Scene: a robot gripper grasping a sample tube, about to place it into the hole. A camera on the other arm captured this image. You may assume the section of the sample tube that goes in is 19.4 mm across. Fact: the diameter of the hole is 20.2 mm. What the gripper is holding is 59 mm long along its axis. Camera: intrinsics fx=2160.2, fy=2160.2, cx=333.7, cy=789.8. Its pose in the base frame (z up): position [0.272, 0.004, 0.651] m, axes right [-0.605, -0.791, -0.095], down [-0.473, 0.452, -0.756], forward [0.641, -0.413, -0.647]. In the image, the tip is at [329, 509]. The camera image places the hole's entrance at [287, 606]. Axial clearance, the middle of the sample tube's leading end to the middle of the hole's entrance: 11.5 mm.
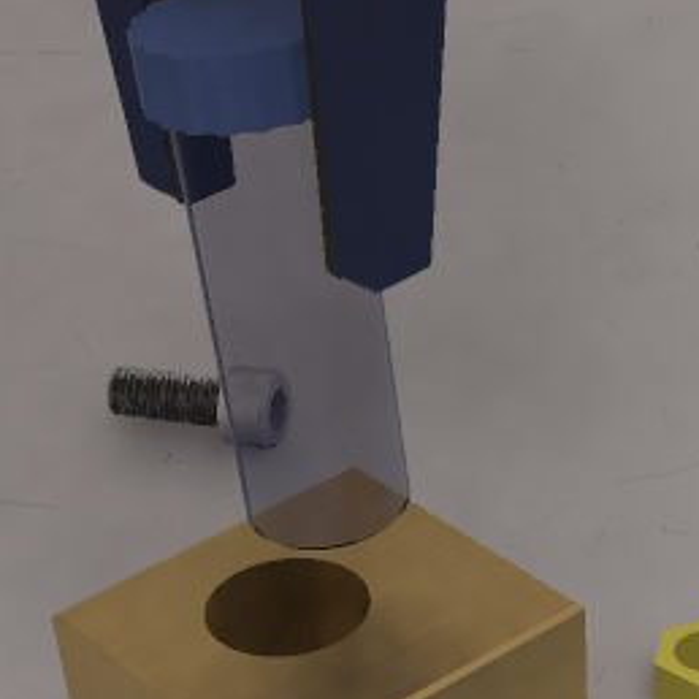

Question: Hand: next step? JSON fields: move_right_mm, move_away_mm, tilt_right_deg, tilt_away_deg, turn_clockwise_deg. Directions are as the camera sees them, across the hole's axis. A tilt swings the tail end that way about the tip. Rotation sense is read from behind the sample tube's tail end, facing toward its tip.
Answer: {"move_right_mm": -6.4, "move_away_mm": -2.3, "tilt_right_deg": 3, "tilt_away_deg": -2, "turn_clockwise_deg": 0}
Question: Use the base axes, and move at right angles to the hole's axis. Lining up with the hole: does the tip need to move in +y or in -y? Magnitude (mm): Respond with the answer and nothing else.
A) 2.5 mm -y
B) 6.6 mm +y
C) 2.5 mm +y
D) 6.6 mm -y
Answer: B
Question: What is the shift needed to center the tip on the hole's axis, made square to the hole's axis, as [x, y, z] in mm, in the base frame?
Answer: [1.6, 6.6, 0.0]
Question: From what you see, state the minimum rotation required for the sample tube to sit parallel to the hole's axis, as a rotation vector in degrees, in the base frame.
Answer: [1, -3, 0]
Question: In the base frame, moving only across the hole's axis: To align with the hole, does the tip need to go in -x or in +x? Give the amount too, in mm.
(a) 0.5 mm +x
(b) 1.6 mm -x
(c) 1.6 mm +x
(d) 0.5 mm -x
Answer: c
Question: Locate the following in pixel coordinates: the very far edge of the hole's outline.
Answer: [282, 559]
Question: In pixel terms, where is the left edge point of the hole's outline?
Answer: [204, 616]
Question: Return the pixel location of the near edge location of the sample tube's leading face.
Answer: [335, 548]
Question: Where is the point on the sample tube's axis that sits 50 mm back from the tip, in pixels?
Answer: [259, 96]
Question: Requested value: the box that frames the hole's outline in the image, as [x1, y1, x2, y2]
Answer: [204, 558, 370, 656]
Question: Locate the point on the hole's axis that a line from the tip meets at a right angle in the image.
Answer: [276, 526]
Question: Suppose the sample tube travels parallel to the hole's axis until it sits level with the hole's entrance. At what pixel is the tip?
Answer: [338, 588]
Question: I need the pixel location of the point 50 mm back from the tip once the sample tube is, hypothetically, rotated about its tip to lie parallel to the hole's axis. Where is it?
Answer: [283, 99]
